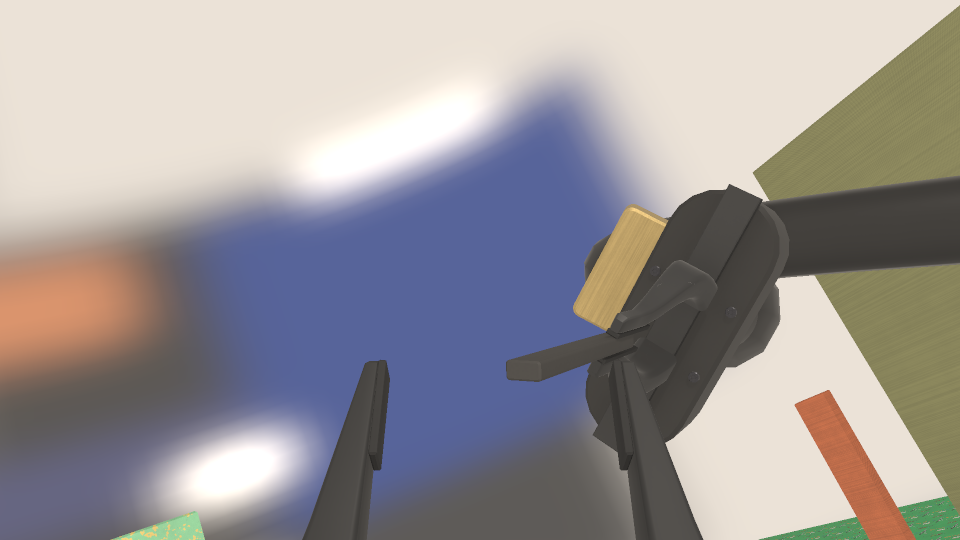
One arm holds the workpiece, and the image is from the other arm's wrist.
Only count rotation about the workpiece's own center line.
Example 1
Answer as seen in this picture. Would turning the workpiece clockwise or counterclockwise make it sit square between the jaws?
Clockwise
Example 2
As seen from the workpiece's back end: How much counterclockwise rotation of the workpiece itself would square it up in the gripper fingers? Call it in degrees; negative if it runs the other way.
29
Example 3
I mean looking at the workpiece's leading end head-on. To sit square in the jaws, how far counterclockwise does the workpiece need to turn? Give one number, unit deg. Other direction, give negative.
-29
